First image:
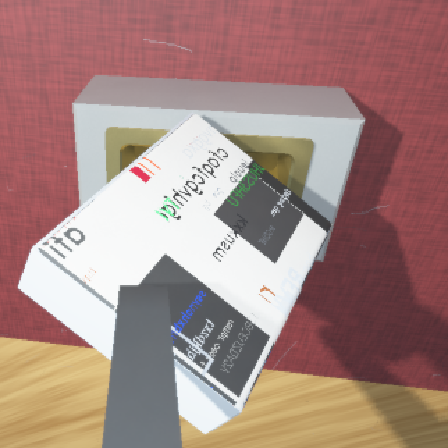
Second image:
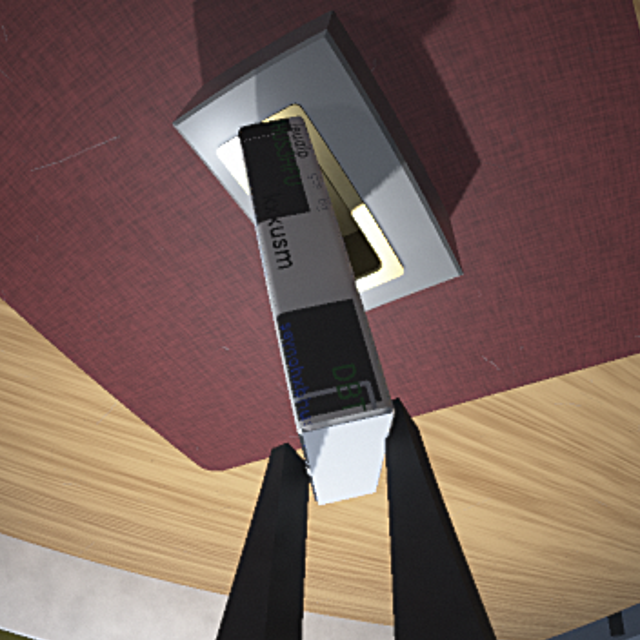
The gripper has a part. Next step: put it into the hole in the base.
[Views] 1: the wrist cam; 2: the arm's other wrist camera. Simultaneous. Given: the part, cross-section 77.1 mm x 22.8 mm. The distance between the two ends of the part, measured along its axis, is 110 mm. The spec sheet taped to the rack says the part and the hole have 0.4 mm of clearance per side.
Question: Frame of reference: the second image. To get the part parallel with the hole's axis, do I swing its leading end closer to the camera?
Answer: no

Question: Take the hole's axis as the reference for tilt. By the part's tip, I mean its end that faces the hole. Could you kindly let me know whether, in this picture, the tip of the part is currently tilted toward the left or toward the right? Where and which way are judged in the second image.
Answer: The tip is tilted toward the left.

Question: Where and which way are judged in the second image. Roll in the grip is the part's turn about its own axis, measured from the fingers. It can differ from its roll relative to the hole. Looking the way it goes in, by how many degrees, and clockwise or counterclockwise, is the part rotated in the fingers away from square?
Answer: It's rotated 26° clockwise away from square.

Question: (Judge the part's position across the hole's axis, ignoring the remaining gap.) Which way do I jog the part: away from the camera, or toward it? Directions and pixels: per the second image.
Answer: away

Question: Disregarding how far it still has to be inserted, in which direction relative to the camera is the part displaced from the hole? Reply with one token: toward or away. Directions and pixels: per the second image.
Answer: toward

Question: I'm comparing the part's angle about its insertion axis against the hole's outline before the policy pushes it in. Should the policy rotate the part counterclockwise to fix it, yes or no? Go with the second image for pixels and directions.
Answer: Yes.

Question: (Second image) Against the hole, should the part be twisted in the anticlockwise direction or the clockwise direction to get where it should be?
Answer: anticlockwise
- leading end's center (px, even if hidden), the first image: x=249, y=186
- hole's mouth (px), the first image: x=204, y=176
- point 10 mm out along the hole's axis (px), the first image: x=203, y=185
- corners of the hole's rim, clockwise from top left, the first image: x=121, y=146, x=293, y=156, x=283, y=205, x=122, y=194
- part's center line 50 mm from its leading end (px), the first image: x=204, y=245
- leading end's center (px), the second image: x=280, y=196
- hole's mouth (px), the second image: x=316, y=213
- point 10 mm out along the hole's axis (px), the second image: x=315, y=225
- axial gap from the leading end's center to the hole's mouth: 14.5 mm
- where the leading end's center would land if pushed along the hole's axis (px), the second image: x=284, y=180
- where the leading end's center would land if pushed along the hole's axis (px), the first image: x=248, y=173
